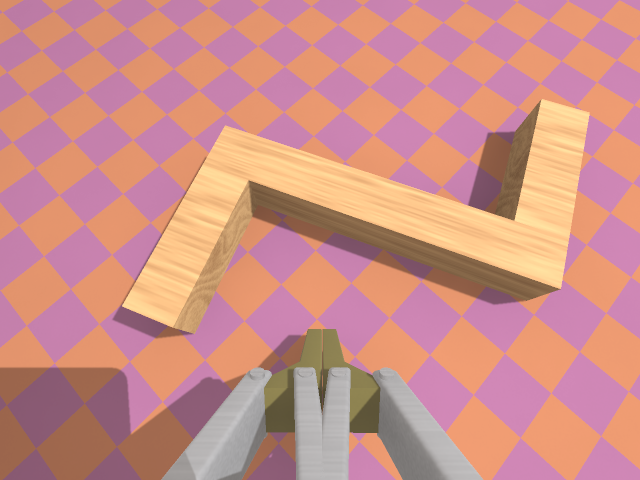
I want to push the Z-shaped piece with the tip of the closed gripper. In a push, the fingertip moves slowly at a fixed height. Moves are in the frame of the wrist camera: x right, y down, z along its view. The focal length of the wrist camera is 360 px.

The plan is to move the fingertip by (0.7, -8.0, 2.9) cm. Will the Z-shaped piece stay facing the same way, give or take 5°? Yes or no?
No
